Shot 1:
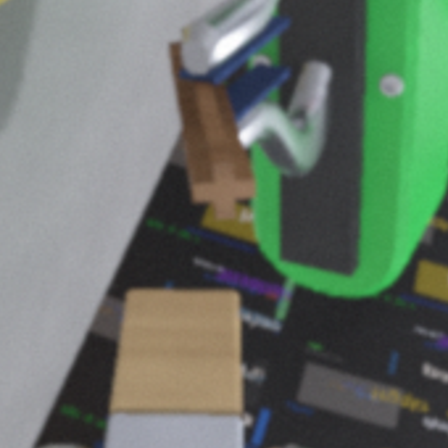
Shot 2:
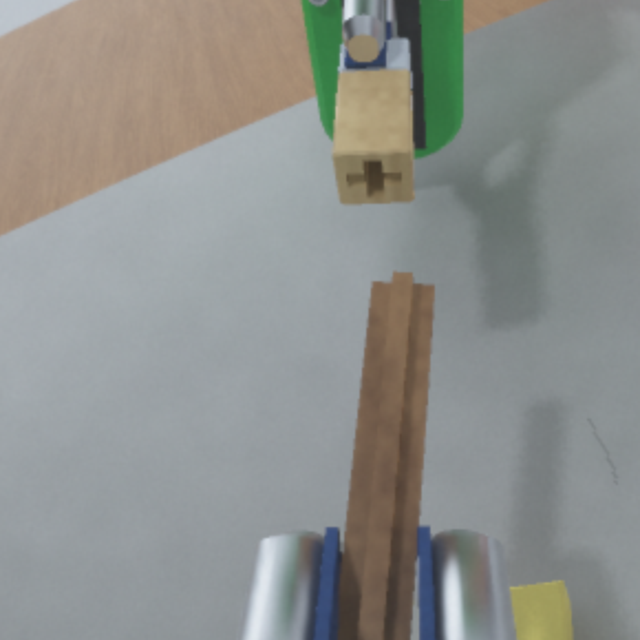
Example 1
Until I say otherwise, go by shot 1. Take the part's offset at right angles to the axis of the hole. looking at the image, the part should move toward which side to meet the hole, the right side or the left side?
the left side
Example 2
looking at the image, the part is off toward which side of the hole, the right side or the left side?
the right side
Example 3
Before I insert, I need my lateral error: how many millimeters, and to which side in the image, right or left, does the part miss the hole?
4.3 mm, right
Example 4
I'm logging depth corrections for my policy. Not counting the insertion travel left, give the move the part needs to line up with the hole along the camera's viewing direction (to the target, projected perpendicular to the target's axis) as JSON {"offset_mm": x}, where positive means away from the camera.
{"offset_mm": 4.6}
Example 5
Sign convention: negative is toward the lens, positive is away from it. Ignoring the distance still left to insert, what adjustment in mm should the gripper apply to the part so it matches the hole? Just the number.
4.6
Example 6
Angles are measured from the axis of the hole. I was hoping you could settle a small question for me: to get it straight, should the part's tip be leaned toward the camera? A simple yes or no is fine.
No
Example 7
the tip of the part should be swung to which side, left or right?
left
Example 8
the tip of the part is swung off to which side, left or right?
right
